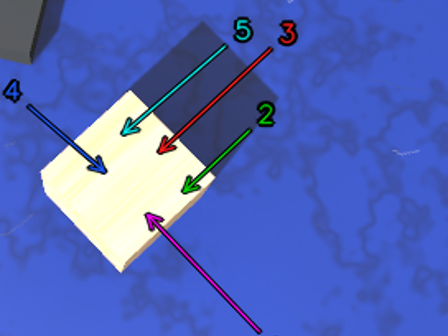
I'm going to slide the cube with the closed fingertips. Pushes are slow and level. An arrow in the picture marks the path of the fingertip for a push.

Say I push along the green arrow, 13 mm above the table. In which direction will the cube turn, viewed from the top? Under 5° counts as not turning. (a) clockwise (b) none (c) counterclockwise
a
